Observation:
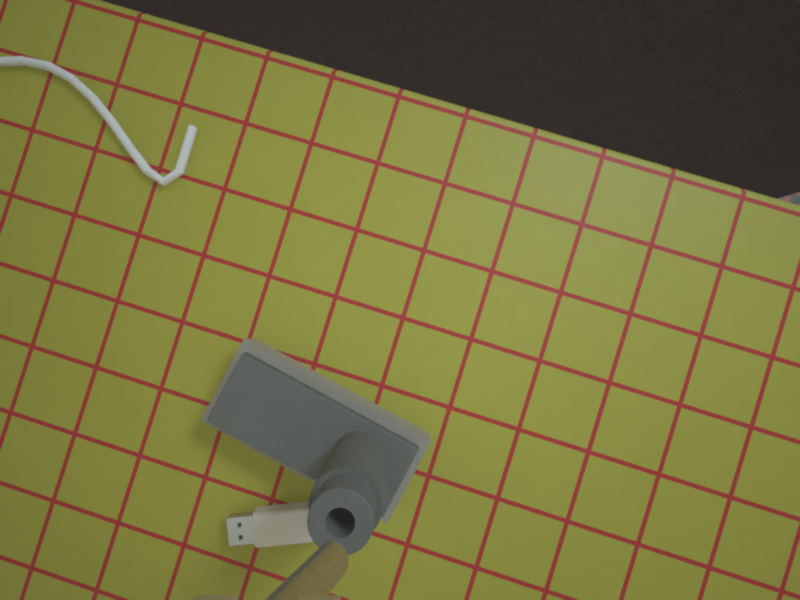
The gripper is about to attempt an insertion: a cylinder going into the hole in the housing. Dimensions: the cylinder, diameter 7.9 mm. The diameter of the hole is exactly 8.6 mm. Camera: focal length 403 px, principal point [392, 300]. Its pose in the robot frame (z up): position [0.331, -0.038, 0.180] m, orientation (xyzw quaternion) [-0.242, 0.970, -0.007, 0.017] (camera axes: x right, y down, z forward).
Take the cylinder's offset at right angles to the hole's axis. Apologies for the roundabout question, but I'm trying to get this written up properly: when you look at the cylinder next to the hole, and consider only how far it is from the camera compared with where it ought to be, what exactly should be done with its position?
Move it farther from the camera
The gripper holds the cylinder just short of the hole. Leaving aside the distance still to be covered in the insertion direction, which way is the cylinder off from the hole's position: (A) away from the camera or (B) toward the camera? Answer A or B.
B
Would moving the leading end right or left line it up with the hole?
Left
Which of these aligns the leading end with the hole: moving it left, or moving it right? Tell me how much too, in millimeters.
Left, 0.8 mm
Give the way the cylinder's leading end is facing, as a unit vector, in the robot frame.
[-0.27, 0.04, -0.96]
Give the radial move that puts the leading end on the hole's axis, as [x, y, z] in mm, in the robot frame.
[-0.1, 4.2, 0.0]
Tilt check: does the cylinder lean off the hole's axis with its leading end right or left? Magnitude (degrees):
Right, 15.1 degrees
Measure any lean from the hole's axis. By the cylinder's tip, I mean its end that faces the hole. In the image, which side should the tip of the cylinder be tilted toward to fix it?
Left
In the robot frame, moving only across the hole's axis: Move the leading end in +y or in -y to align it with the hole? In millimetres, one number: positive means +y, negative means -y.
4.2
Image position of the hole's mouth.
[340, 522]
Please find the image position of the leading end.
[332, 560]
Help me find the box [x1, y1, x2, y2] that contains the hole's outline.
[325, 507, 355, 537]
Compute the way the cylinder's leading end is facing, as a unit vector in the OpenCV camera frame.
[0.25, 0.18, 0.95]
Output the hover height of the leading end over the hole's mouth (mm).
23.3 mm
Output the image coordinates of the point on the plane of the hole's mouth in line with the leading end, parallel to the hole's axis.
[346, 509]
